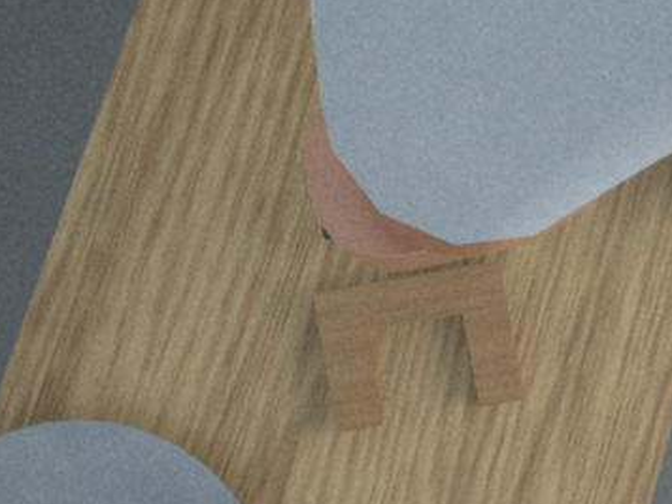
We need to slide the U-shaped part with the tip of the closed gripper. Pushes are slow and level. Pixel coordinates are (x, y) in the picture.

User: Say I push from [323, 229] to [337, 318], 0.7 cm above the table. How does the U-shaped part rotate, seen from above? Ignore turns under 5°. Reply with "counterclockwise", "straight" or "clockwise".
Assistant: counterclockwise
